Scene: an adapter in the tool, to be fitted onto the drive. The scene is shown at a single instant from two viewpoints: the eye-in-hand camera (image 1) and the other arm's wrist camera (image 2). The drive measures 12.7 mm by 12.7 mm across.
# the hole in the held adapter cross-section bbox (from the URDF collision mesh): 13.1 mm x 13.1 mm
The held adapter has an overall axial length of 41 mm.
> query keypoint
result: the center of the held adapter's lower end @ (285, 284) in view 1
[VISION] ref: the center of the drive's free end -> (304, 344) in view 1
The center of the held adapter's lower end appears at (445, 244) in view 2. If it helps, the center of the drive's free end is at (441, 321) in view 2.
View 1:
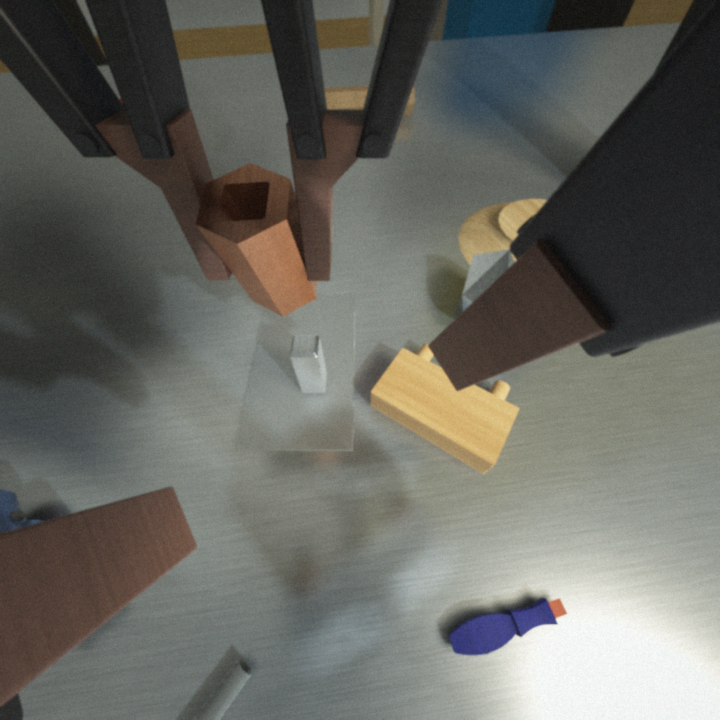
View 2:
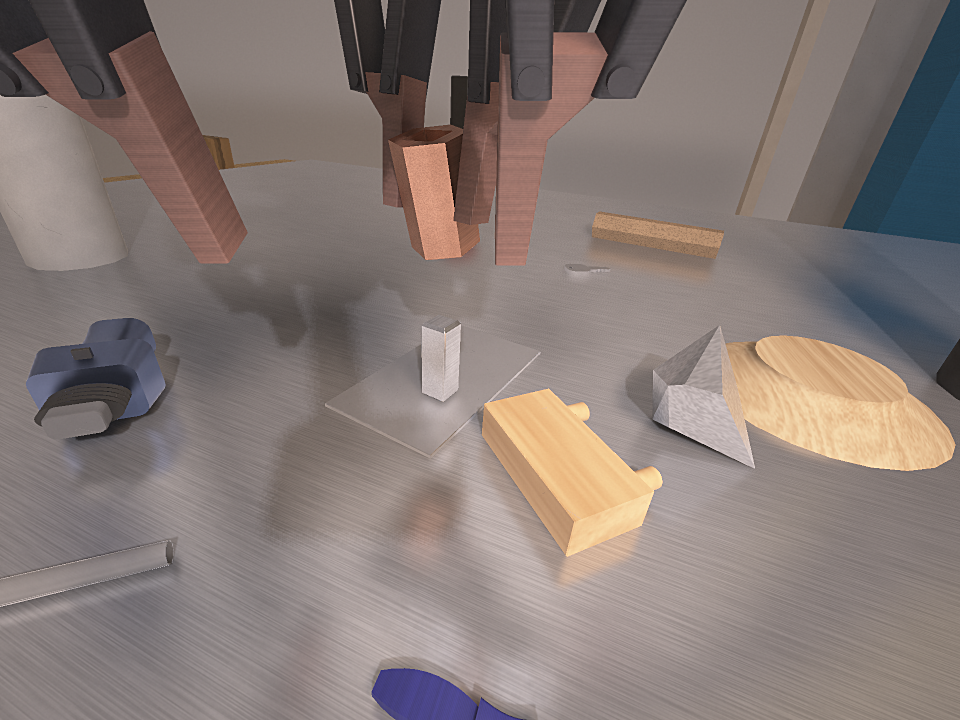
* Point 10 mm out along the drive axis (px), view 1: (300, 330)
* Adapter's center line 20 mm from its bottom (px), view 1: (269, 251)
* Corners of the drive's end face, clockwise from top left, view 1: (294, 334), (316, 334), (314, 353), (291, 353)
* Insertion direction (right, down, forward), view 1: [0.03, 0.56, 0.83]
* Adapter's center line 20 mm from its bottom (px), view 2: (437, 195)
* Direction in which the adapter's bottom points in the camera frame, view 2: [0.10, 0.75, 0.65]
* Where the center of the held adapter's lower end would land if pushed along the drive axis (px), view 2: (444, 314)
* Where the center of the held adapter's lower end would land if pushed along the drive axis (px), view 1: (299, 333)

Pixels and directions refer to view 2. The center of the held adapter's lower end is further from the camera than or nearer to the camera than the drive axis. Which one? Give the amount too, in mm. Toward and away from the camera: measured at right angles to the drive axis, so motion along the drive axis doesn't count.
7 mm further

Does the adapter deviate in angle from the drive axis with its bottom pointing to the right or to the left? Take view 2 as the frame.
Right

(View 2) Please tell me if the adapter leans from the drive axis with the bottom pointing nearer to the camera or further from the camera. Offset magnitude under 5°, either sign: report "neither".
Further

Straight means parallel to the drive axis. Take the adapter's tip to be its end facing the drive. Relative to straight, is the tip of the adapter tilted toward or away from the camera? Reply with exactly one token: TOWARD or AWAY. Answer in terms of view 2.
AWAY

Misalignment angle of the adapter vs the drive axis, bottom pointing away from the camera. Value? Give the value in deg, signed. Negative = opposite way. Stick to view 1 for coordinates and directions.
+12

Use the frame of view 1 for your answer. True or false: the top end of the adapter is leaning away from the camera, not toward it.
False

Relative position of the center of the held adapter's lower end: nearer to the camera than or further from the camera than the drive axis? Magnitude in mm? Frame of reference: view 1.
7 mm further

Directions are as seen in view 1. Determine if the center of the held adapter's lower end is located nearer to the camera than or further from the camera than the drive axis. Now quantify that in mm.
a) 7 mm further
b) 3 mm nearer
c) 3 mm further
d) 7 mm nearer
a
